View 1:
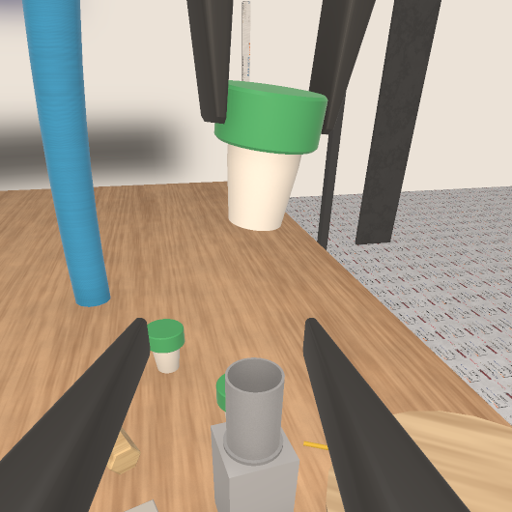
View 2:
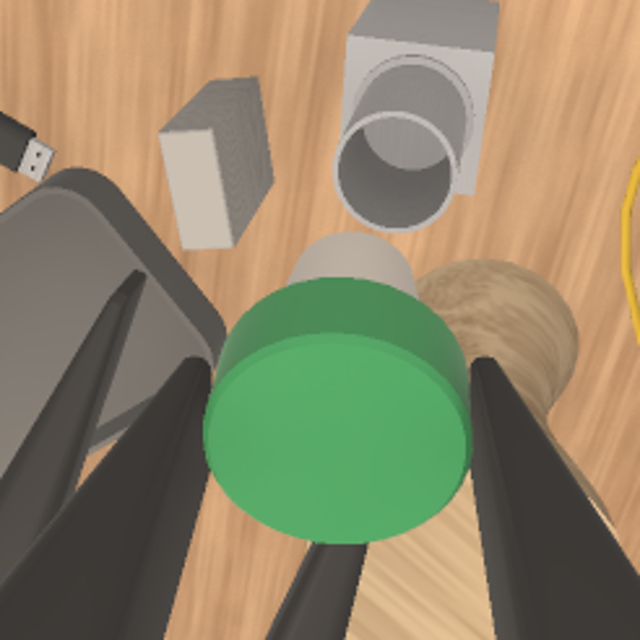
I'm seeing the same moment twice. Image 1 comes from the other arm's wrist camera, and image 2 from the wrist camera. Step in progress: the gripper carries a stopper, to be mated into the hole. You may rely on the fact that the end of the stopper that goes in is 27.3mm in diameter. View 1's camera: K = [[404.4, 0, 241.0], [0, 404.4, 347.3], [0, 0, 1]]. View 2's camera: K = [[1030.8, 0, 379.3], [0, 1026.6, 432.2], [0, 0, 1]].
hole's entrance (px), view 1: (254, 374)
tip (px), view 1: (254, 220)
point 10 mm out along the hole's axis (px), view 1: (255, 358)
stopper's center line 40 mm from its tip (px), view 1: (270, 109)
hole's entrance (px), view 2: (394, 174)
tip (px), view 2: (353, 287)
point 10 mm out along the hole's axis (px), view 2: (390, 188)
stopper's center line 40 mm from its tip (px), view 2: (339, 424)
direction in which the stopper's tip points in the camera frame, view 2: [0.03, -0.61, 0.79]
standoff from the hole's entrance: 76.1 mm
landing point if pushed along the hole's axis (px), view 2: (397, 154)
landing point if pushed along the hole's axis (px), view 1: (251, 369)

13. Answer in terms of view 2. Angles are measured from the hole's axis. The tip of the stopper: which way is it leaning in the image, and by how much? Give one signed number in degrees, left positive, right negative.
6°

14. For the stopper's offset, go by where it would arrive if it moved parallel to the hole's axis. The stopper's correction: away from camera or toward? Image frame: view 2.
Away from the camera.

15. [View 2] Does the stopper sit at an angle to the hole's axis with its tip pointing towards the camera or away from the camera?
towards

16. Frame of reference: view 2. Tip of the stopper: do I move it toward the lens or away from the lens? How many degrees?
Away from the lens, 3°

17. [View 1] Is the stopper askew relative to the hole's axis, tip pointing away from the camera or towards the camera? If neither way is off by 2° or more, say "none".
away

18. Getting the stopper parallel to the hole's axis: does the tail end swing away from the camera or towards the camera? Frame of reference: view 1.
away
